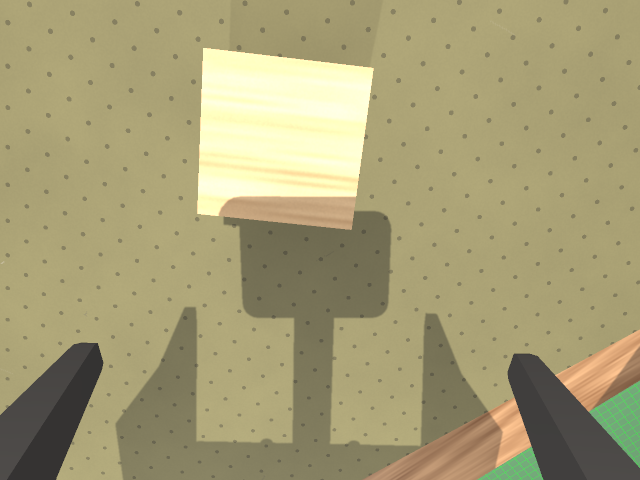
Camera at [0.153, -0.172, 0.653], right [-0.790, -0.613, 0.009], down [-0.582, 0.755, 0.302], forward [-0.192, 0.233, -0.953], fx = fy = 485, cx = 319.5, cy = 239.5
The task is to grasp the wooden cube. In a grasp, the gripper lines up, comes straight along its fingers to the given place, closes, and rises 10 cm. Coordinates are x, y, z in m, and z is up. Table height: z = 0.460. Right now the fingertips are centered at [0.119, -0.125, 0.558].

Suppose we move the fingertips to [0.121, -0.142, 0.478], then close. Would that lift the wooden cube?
No.

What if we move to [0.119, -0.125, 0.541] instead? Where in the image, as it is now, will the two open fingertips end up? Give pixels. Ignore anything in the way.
[128, 318] and [485, 327]

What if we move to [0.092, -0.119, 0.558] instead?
[187, 432] and [573, 440]
